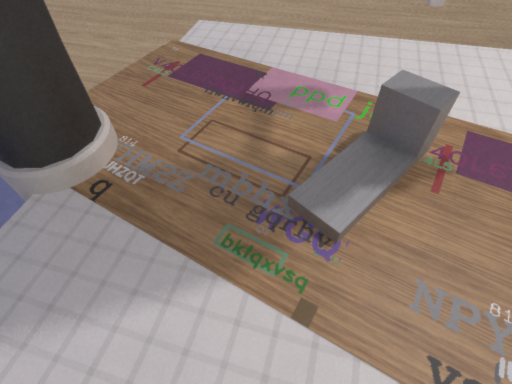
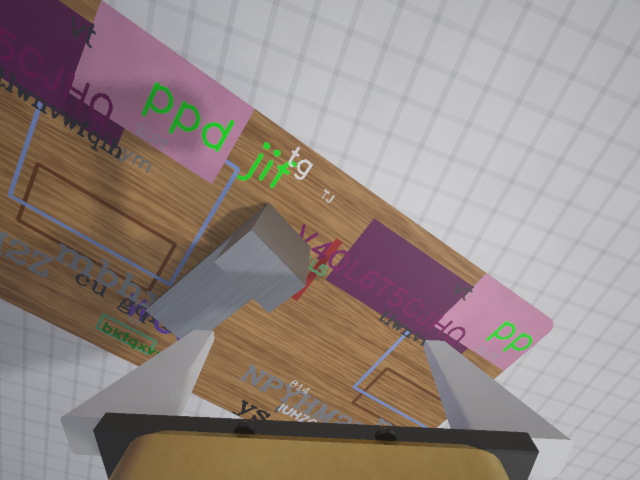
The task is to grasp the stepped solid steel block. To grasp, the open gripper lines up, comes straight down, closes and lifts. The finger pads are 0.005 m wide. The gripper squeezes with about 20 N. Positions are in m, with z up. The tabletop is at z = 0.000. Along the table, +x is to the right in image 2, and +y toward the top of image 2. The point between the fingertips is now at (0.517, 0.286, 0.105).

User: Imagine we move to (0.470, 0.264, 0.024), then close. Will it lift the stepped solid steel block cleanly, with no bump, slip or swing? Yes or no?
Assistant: No
